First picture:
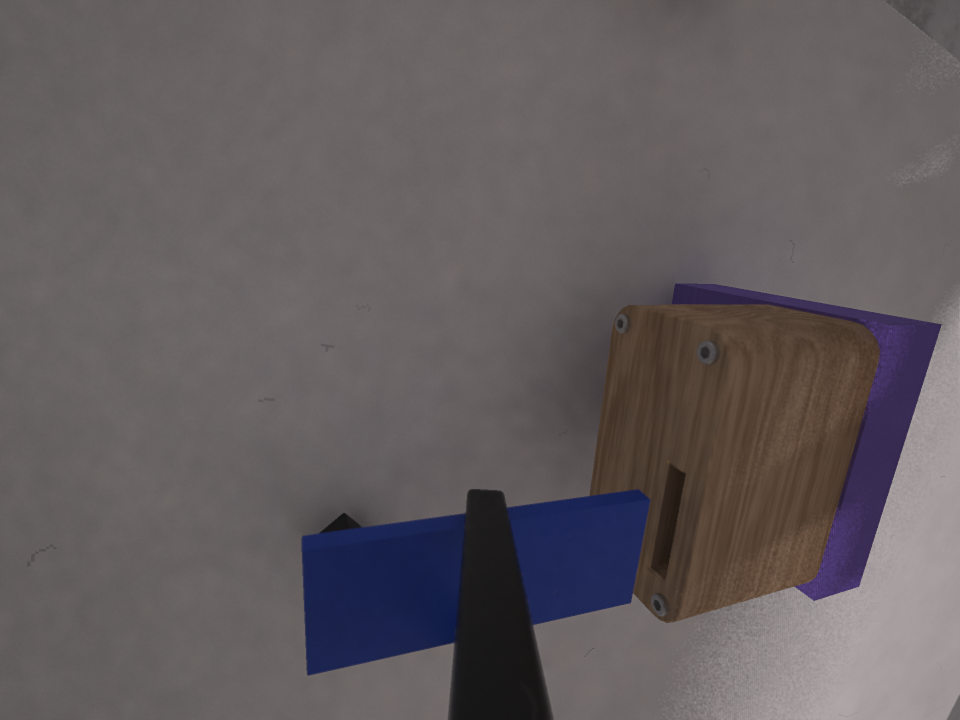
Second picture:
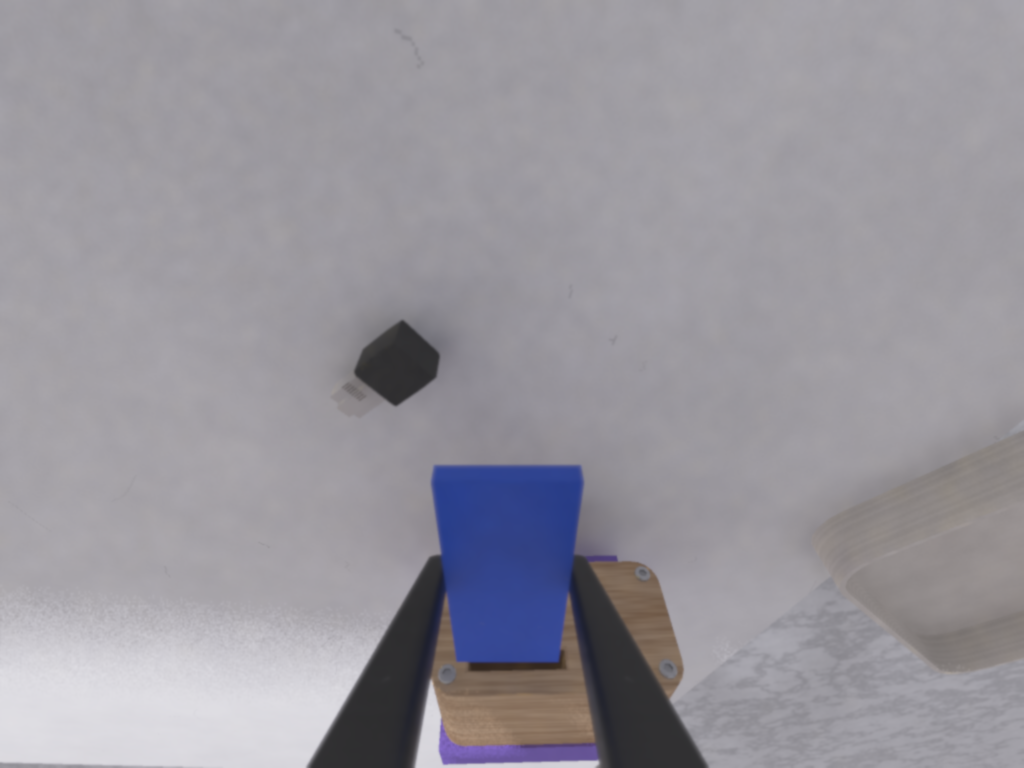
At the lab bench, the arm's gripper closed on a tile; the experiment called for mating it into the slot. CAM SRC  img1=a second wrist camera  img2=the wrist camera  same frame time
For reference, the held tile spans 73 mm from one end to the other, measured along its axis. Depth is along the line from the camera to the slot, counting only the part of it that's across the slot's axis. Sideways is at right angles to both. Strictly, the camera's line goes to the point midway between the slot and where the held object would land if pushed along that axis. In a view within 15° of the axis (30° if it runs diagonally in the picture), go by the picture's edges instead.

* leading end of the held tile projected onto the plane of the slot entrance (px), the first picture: [669, 539]

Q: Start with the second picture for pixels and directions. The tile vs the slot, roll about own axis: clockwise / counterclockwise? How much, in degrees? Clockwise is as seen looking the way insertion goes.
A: clockwise, 1°
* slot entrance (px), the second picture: [517, 659]
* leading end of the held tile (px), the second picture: [507, 653]

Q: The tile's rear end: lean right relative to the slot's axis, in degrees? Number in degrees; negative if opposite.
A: 0

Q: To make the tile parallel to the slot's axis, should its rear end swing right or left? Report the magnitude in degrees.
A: 0°
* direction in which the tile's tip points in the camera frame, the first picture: [0.94, -0.03, 0.33]
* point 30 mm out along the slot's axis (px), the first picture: [558, 545]
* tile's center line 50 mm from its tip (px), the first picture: [427, 585]
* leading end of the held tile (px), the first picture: [635, 547]
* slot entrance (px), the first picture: [665, 523]
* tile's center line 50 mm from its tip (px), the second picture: [507, 547]
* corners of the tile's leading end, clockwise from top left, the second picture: [458, 645], [556, 645], [558, 662], [456, 662]
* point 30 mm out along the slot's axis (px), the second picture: [519, 612]
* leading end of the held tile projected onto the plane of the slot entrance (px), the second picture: [507, 668]

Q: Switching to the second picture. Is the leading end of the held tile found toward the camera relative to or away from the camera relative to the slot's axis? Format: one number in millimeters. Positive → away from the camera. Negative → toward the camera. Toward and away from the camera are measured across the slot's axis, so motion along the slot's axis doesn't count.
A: -2.5

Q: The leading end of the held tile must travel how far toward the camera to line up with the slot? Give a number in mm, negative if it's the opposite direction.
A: -2.5

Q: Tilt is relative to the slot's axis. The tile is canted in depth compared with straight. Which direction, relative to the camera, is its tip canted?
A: Toward the camera

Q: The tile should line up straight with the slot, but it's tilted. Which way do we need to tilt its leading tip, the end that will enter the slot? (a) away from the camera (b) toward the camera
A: a
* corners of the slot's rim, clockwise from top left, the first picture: [667, 463], [683, 474], [663, 581], [648, 567]
